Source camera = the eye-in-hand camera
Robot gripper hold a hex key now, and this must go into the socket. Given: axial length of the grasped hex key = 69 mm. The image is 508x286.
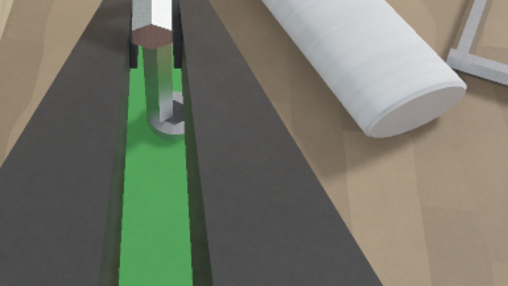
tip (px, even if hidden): x=160, y=110
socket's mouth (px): x=174, y=112
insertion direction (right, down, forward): [0.00, 0.75, 0.66]
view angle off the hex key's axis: 29 deg
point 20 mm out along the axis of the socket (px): x=175, y=59
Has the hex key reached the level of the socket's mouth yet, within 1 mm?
yes
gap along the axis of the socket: 0.7 mm
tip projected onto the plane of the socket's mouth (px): x=160, y=111
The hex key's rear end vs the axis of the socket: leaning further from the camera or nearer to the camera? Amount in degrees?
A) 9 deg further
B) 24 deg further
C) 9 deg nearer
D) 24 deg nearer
C
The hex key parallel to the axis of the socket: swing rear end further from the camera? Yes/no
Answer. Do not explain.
yes
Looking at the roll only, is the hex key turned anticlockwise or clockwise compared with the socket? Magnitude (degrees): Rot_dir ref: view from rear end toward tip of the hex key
0 deg
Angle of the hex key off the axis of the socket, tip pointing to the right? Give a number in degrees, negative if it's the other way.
+1
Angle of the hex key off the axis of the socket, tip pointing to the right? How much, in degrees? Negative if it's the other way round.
+1
